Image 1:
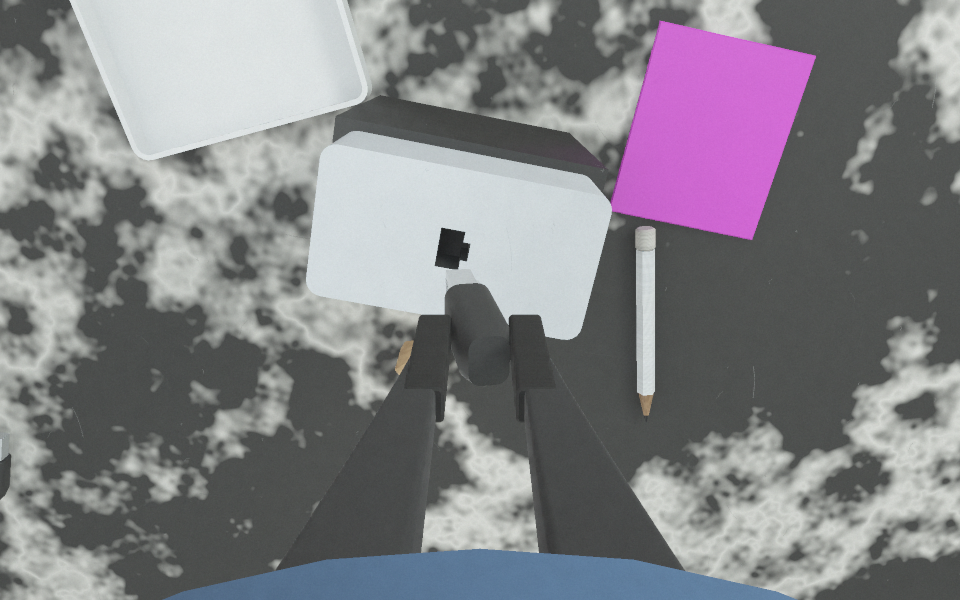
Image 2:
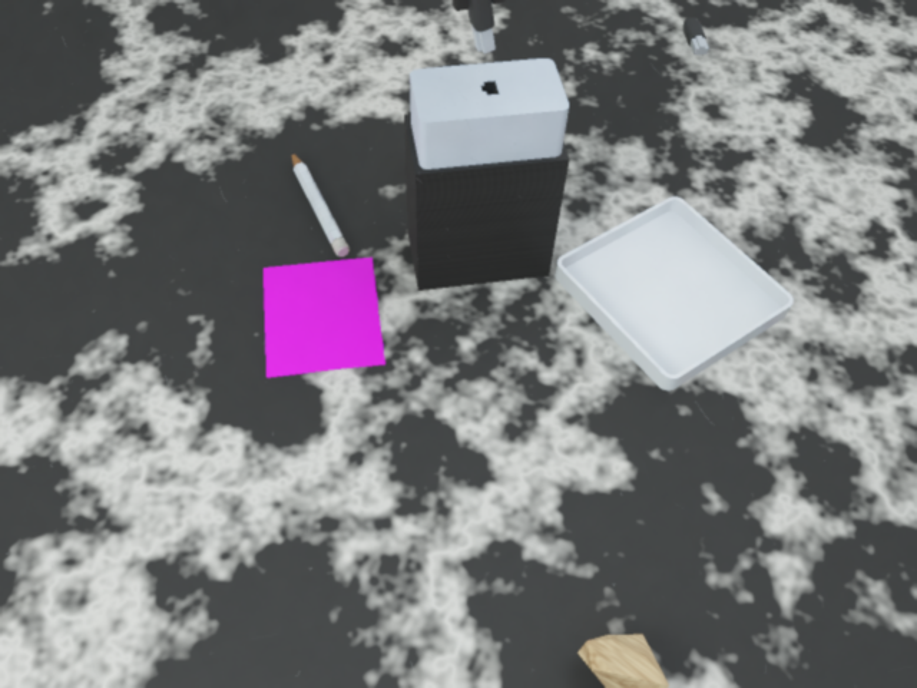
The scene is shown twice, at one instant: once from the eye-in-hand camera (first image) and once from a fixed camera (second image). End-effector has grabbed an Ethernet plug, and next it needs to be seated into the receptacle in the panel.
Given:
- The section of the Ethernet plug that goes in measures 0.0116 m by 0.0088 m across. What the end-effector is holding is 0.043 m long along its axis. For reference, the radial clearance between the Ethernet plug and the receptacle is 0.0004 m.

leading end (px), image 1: [457, 289]
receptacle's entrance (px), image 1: [449, 249]
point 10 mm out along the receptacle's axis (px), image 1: [448, 258]
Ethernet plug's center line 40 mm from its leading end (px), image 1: [487, 356]
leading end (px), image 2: [486, 46]
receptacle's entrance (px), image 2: [491, 87]
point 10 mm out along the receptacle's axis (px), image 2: [492, 73]
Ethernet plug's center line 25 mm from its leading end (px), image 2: [479, 7]
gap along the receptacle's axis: 26.8 mm
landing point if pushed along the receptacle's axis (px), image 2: [483, 85]
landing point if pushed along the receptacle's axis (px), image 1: [460, 260]

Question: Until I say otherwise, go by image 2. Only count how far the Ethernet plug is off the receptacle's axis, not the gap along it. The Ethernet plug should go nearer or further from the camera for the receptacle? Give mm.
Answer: Nearer, 2.1 mm.

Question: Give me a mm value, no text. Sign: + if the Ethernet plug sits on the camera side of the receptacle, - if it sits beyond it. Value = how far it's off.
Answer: -2.1

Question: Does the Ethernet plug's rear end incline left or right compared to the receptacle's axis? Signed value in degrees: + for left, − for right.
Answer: +11

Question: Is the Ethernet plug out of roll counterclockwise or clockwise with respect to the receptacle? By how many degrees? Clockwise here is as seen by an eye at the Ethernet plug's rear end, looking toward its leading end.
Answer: counterclockwise, 11 degrees

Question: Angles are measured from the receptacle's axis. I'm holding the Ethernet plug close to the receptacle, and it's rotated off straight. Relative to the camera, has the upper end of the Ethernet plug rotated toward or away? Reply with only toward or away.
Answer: toward

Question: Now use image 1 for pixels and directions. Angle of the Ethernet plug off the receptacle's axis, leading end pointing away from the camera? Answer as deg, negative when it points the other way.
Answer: -1

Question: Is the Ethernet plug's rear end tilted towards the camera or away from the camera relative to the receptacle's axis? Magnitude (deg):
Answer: away, 1 degree
